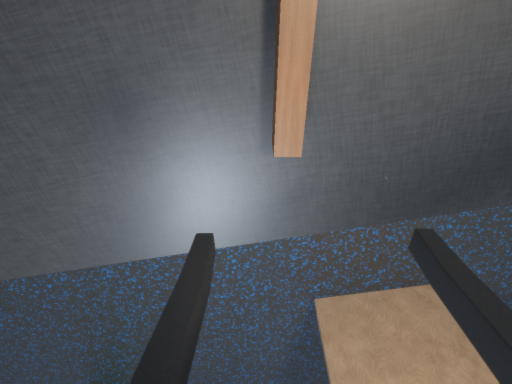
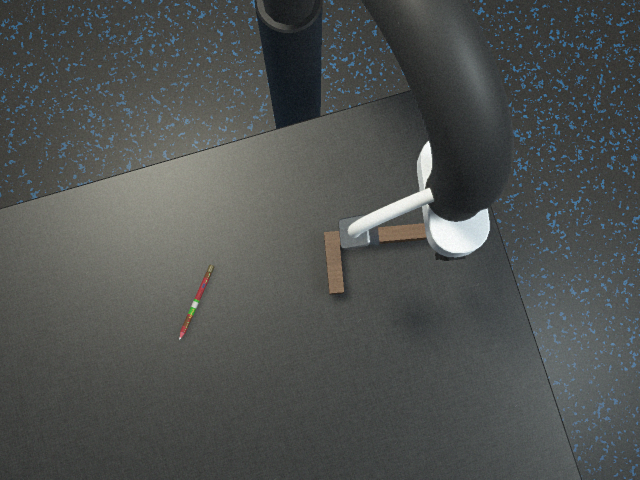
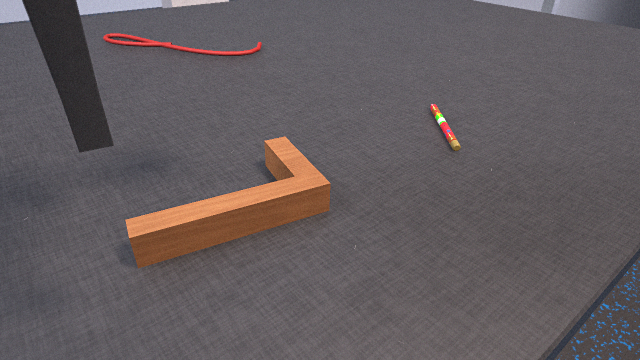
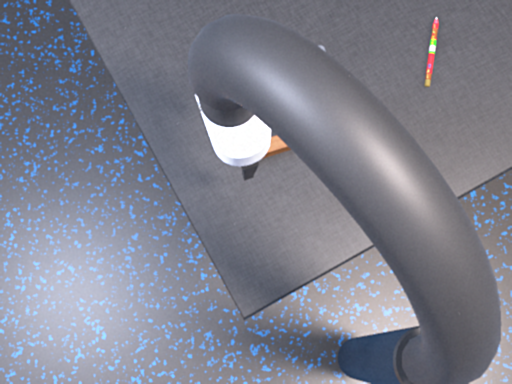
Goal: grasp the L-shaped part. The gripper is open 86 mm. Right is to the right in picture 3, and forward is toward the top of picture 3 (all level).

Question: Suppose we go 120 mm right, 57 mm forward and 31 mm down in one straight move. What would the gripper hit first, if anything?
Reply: Nothing
